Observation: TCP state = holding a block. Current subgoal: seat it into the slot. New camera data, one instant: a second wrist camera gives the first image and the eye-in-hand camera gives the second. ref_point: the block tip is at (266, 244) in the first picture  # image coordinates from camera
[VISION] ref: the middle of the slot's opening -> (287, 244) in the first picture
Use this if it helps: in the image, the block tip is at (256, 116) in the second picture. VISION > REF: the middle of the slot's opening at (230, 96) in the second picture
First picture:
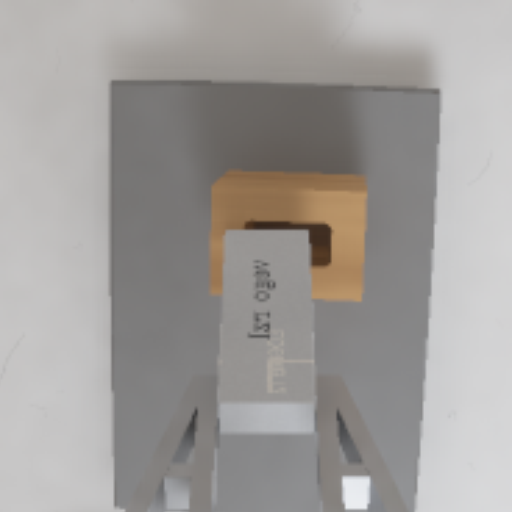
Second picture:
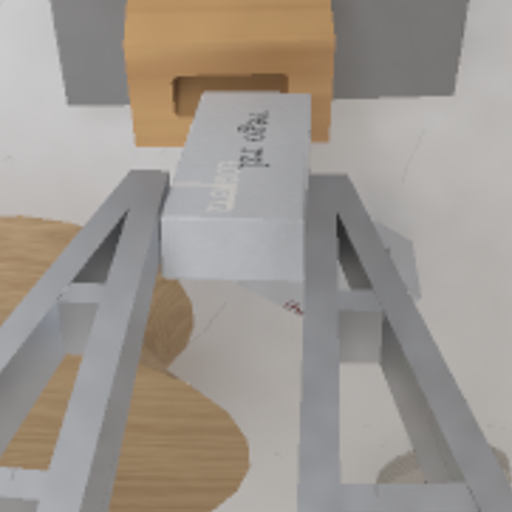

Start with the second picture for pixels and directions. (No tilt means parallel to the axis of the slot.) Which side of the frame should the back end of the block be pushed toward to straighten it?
Right

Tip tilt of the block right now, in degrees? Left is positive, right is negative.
-5°

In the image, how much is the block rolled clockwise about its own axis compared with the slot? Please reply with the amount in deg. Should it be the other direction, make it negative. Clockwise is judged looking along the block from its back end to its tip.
0

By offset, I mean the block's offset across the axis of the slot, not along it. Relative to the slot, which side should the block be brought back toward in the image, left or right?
Left

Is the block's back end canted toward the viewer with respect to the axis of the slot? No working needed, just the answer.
yes
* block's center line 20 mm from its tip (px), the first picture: (266, 323)
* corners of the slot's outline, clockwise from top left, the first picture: (243, 220), (332, 223), (330, 267), (242, 264)
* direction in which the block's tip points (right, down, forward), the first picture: [0.00, -0.69, 0.73]
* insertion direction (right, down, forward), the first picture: [0.08, -0.27, 0.96]
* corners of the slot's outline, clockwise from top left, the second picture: (171, 76), (289, 73), (288, 114), (174, 117)
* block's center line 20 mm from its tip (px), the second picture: (246, 173)
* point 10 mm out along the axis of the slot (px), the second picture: (232, 153)
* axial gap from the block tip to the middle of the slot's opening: 3.4 mm
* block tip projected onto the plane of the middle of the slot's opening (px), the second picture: (255, 97)
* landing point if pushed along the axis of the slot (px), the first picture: (268, 240)
